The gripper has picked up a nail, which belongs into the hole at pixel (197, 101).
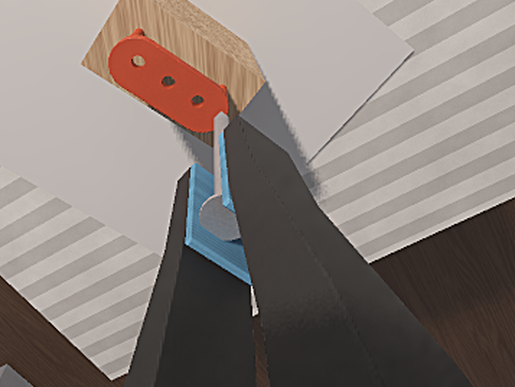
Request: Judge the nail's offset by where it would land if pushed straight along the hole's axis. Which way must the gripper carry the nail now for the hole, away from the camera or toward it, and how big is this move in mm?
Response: Away from the camera, 6 mm.

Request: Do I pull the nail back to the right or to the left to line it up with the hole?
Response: left

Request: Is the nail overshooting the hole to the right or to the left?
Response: right
